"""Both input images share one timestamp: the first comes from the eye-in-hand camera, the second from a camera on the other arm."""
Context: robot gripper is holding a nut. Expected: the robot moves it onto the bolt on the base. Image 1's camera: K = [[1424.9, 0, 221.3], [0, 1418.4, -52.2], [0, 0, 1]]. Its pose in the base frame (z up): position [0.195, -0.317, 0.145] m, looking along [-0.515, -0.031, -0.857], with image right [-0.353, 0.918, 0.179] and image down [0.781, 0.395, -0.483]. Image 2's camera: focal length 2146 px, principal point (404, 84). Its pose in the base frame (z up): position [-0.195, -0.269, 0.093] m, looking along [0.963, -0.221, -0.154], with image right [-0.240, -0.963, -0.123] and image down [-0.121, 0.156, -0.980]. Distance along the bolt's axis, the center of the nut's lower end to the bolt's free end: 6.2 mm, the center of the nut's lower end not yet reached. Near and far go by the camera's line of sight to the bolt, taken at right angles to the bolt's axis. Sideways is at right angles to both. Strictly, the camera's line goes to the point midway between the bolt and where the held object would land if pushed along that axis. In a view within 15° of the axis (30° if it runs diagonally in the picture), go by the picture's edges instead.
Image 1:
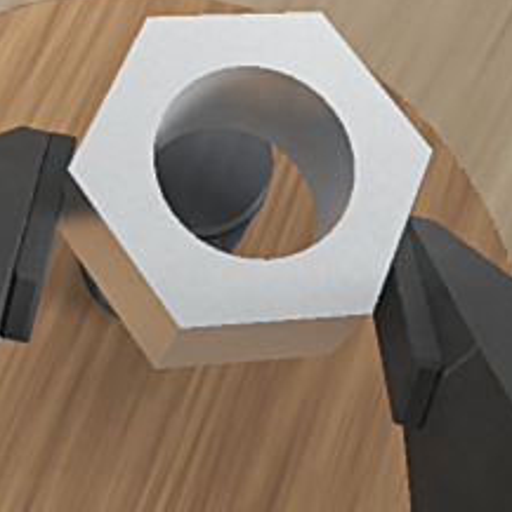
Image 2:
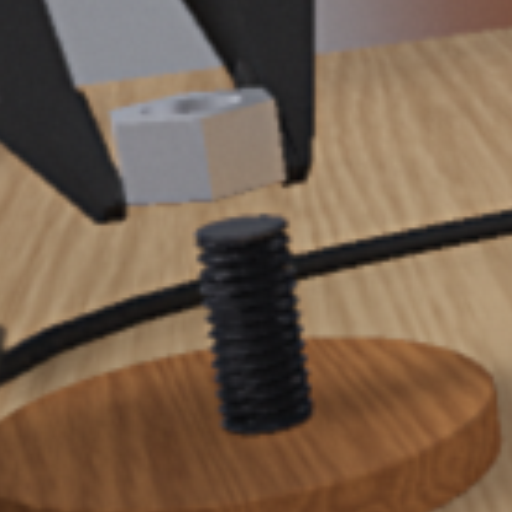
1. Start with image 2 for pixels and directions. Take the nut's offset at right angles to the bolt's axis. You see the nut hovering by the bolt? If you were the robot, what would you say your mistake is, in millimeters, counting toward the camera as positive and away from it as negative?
-6 mm
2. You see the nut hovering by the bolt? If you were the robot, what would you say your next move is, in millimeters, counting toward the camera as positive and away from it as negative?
+6 mm
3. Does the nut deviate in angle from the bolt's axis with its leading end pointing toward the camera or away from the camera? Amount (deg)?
0°
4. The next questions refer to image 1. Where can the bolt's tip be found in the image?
(194, 154)
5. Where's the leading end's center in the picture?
(224, 214)
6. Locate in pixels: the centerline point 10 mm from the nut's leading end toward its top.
(246, 175)
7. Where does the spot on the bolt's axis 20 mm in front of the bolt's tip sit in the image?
(234, 66)
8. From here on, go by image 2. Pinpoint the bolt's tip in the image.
(240, 225)
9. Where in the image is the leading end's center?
(202, 186)
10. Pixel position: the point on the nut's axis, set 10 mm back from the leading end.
(193, 126)
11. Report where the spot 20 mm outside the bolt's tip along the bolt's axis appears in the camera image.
(223, 105)
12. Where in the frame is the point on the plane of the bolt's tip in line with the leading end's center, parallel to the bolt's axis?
(207, 222)
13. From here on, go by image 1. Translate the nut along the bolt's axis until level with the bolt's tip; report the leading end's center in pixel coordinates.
(212, 236)
